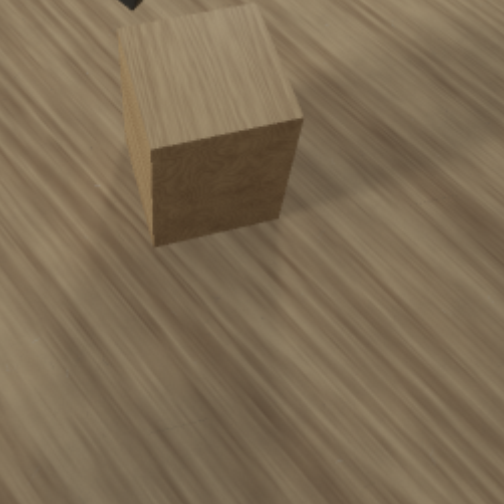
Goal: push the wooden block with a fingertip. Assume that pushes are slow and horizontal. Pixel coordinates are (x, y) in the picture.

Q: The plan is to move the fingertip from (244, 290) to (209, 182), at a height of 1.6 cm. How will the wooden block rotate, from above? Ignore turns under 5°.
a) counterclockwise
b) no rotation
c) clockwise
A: b
